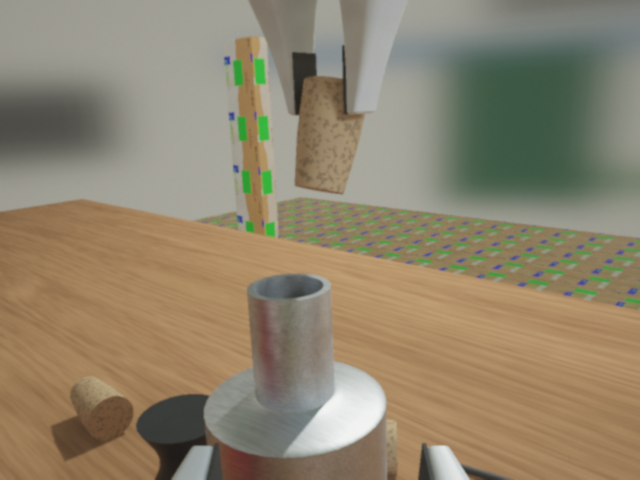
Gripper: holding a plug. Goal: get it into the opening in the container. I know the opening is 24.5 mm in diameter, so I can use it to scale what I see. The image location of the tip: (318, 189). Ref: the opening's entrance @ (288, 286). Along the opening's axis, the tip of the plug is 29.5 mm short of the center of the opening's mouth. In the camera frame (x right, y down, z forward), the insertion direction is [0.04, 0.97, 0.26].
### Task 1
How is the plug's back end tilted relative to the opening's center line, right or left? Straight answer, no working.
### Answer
right
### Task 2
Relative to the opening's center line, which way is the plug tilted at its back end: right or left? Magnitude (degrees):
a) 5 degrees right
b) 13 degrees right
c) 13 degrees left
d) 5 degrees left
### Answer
b
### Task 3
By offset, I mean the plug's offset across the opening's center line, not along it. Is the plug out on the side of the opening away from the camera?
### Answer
Yes
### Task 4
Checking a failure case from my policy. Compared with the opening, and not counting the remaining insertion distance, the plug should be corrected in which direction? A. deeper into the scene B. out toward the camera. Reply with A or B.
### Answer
B
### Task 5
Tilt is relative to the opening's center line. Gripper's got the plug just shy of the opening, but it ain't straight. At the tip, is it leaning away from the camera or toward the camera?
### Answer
Toward
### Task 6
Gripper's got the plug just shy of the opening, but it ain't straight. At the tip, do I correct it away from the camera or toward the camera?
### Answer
Away
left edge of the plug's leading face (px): (294, 185)
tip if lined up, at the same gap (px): (284, 203)
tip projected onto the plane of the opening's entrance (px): (321, 263)
